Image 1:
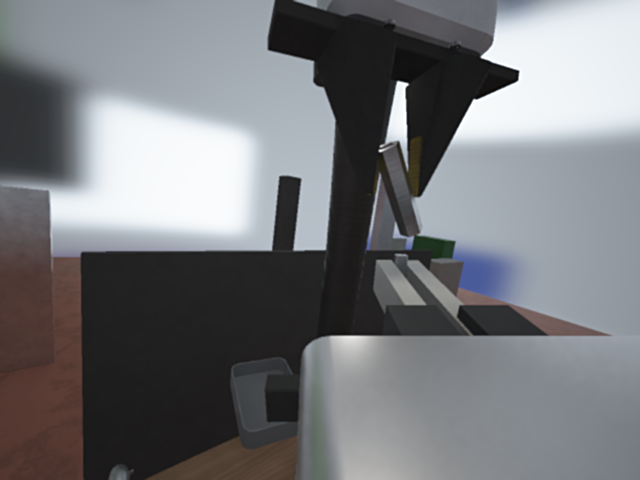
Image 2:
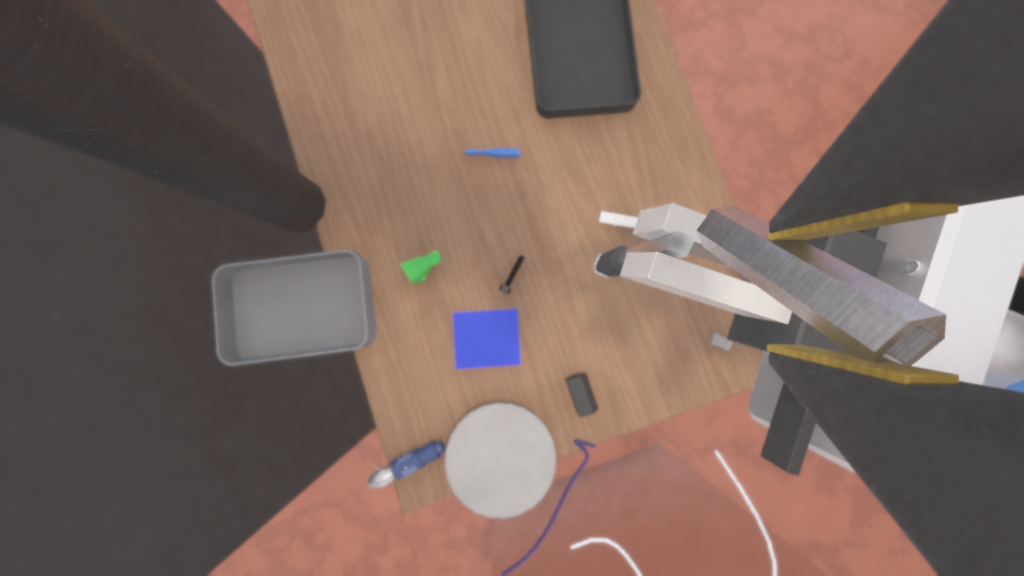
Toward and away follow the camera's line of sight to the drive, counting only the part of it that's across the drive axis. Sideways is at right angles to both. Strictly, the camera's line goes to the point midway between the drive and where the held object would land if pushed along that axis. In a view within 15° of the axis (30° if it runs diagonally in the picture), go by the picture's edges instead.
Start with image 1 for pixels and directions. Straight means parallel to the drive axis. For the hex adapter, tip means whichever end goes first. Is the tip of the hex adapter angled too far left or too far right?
Too far right
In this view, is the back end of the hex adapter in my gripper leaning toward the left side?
Yes
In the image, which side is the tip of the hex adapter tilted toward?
Right
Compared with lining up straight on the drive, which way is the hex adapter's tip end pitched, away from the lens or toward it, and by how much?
Away from the lens, 29.7°
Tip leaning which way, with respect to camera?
Away from the camera.
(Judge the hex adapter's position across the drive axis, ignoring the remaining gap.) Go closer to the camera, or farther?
Farther.
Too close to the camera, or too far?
Too close.
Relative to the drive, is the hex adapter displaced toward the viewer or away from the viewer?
Toward the viewer
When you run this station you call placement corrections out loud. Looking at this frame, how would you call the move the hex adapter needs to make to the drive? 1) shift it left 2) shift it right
1
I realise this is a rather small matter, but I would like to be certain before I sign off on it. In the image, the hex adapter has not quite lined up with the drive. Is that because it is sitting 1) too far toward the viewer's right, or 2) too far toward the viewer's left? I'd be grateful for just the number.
1
